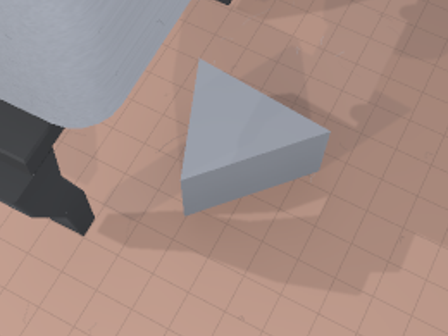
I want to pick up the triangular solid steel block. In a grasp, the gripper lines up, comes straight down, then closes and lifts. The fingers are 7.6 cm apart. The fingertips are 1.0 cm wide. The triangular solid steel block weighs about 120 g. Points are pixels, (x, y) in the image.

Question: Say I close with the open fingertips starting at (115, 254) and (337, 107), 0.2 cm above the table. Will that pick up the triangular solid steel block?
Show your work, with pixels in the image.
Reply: Way in: clear.
The fingers overlap it by 2.2 cm from their tips.
Width at the pads: 3.5 cm
Once gripped, the pads press on it about 10° from head-on.
Weight: about 120 g
Center of mass: (235, 143), 0.7 cm horizontally from the middle of where it's gripped
The pads can hold that.
Answer: Yes
